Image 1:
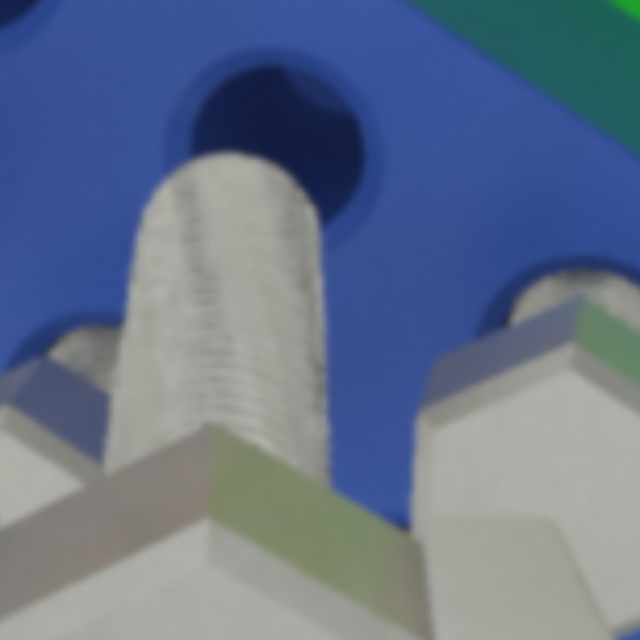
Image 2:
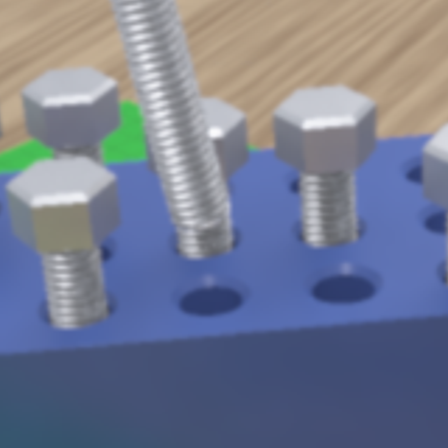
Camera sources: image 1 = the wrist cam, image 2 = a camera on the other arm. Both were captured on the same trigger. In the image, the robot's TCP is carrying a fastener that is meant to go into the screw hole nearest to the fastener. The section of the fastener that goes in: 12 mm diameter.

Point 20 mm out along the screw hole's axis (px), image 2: (202, 207)
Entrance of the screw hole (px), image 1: (273, 157)
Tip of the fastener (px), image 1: (229, 235)
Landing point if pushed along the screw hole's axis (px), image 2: (207, 293)
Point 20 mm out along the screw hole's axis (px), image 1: (224, 231)
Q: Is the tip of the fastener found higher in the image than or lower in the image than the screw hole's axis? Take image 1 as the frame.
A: Lower
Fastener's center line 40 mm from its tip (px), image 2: (152, 34)
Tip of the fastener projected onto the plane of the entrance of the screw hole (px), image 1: (273, 168)
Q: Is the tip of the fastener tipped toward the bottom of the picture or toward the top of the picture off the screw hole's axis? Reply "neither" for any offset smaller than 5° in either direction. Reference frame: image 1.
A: neither
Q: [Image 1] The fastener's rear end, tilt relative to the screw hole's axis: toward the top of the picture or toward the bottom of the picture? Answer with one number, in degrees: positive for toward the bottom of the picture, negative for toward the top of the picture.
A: 2.0
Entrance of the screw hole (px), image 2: (210, 295)
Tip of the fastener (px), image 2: (201, 215)
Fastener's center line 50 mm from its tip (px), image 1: (211, 553)
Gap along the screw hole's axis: 17.9 mm
